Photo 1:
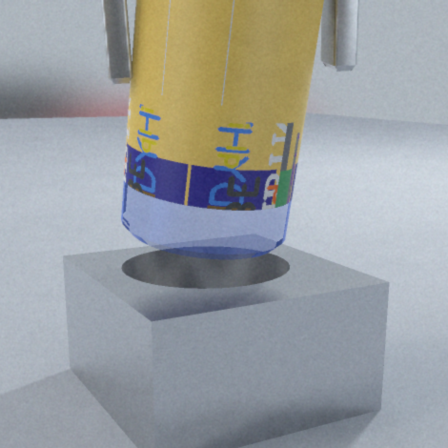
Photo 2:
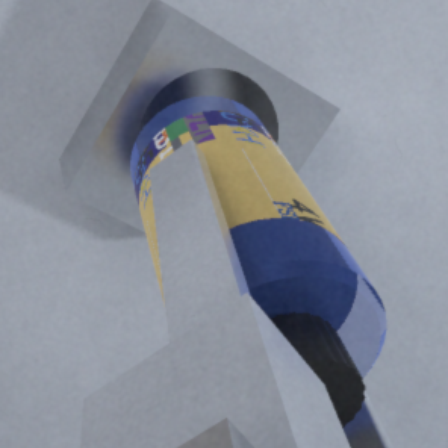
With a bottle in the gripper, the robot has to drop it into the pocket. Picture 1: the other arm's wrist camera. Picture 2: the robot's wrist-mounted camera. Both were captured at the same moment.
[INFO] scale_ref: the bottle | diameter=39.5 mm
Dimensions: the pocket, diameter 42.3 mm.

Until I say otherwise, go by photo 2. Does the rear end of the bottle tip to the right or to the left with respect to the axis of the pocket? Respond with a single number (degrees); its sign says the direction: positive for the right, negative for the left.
-1.3
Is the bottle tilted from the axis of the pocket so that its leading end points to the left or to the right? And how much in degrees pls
Right, 1.3°
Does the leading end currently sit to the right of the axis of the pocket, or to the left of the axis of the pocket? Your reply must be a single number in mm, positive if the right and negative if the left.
-5.1
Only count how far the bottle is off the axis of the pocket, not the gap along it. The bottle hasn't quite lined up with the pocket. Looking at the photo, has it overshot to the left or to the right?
It has overshot to the left.
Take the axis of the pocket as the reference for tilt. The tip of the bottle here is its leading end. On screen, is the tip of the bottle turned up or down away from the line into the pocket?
up
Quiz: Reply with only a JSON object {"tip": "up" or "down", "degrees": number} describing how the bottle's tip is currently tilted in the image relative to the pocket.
{"tip": "up", "degrees": 8.9}
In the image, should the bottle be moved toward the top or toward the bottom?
Top
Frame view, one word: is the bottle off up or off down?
down
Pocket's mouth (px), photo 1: (205, 265)
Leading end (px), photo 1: (203, 233)
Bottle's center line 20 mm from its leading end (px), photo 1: (212, 150)
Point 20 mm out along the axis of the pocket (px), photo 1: (205, 185)
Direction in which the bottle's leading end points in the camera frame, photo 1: [-0.12, 0.92, 0.37]
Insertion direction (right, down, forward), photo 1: [0.00, 0.96, 0.28]
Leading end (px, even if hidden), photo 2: (199, 158)
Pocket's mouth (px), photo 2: (208, 139)
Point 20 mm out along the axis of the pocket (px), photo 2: (227, 161)
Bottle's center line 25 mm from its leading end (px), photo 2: (219, 204)
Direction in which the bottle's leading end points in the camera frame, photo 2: [-0.11, -0.48, 0.87]
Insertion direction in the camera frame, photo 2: [-0.13, -0.34, 0.93]
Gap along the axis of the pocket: 9.3 mm
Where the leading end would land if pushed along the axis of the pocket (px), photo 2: (191, 148)
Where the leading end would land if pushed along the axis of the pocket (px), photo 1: (203, 270)
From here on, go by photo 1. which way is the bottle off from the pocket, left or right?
left
